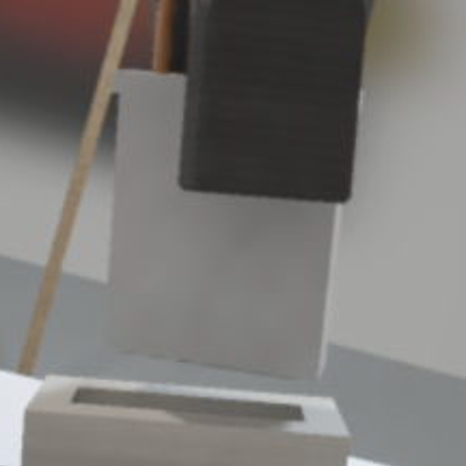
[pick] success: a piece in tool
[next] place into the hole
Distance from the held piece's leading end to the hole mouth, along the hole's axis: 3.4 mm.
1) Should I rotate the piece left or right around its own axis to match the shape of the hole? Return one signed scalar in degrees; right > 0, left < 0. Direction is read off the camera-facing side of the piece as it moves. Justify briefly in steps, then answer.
Across its leading end, its midline runs from (112, 343) to (321, 375)
Matched to the hole, that would run from (107, 350) to (321, 367)
So it's rolled about 13° left
Answer: 13

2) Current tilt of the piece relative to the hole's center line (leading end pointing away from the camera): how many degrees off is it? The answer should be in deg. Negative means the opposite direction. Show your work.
If it were straight, the piece would be seen about 78° from end-on
It's seen about 72° from end-on
Its back end leans 78 - 72 = 6° closer to the camera, so its leading end points farther from the camera
Answer: 6

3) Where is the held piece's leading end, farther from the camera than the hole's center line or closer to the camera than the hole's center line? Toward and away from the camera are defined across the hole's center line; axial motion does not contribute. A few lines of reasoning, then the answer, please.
Leading end at (214, 359), hole at (188, 403)
Gap along the axis ≈ 3.4 mm
Pushed straight in, it lands at (211, 393)
Its miss has a component of 12.2 px farther from the camera
Scale that way ≈ 2.66 px/mm
Offset = 12.2 / 2.66 = 4.6 mm
Answer: Farther

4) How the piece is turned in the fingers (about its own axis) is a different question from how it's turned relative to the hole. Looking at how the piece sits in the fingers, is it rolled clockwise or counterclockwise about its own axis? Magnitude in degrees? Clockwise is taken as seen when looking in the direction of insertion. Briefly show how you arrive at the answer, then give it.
Across its leading end, its midline runs from (112, 343) to (321, 375)
Square in the fingers, that would run from (107, 357) to (317, 360)
So it's rolled about 25° clockwise
Answer: 25° clockwise

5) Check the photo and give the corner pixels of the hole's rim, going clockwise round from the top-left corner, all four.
(78, 386), (300, 404), (306, 422), (69, 402)

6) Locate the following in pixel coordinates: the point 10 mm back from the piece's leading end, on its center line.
(222, 259)

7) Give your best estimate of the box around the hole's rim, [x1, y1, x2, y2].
[69, 386, 306, 422]

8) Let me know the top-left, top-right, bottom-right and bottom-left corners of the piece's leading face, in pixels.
(103, 350), (121, 336), (324, 367), (317, 384)

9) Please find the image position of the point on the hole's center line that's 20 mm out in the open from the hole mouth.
(205, 190)

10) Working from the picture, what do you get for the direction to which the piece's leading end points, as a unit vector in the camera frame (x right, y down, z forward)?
[-0.08, 0.98, 0.20]

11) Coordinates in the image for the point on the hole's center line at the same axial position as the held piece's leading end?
(191, 367)
